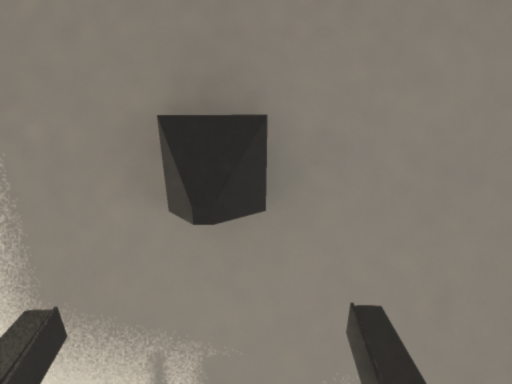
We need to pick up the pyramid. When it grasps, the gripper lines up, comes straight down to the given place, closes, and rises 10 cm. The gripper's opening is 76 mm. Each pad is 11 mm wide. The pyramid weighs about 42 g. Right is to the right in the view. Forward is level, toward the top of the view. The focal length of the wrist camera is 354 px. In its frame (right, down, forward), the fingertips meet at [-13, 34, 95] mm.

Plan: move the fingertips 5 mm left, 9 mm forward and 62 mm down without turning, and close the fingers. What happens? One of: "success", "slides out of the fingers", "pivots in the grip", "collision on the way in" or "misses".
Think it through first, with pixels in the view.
Open fingertips: [116, 189] and [300, 187]
Their height above the table: 27 mm
Way in: clear.
The fingers overlap it by 20 mm from their tips.
Width at the pads: 25 mm
Once gripped, the pads press on it about 25° from head-on.
Weight: about 42 g
Center of mass: [212, 177], 1 mm horizontally from the middle of where it's gripped
The pads can hold that.
Answer: success

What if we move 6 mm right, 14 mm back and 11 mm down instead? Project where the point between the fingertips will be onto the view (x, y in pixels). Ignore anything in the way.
[231, 325]

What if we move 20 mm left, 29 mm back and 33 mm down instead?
[168, 309]

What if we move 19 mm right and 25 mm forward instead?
[278, 240]

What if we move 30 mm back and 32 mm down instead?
[220, 313]

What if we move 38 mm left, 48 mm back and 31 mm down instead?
[129, 347]

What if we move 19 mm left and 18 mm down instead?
[150, 275]
